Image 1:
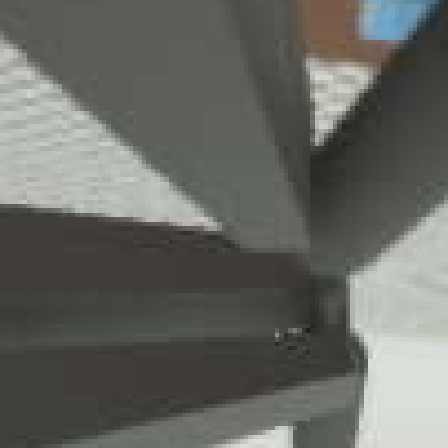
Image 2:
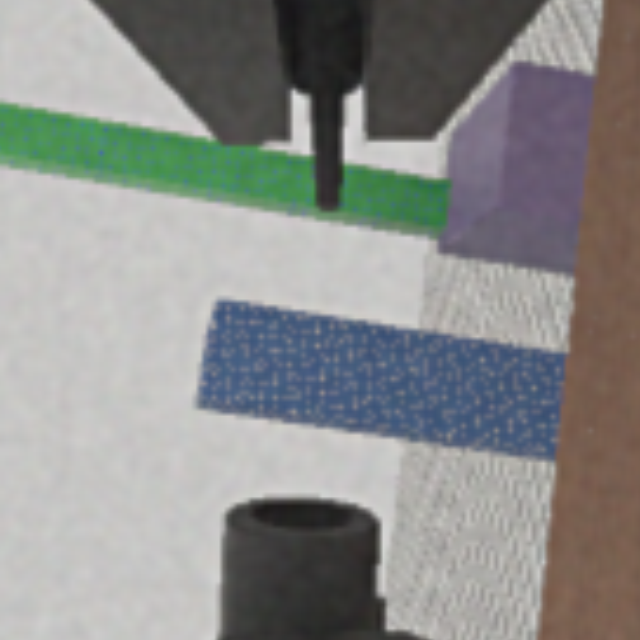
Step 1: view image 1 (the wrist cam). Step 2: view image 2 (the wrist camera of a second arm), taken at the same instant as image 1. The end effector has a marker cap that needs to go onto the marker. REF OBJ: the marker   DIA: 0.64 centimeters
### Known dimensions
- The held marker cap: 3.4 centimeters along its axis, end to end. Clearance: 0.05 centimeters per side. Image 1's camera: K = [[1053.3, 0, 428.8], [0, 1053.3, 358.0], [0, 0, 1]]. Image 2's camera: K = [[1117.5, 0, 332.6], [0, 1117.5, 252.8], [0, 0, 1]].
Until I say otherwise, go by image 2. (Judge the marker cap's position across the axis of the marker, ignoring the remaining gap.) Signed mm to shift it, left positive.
-2 mm
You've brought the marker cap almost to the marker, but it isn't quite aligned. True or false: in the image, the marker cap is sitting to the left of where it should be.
True
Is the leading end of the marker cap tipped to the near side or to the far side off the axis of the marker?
near side
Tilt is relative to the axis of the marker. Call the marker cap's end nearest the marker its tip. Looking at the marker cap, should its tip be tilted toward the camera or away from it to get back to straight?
away
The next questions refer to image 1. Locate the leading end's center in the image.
(329, 223)
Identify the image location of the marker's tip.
(327, 290)
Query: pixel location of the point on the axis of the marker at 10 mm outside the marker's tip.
(328, 255)
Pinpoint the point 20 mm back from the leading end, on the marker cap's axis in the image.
(420, 131)
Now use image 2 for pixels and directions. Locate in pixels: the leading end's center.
(303, 515)
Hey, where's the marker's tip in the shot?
(328, 207)
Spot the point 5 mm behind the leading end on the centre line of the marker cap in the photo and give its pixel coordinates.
(299, 586)
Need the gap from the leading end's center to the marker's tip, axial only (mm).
23 mm
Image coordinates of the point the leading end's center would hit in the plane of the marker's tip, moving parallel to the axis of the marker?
(299, 206)
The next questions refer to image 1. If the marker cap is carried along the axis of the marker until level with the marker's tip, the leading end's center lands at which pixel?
(327, 308)
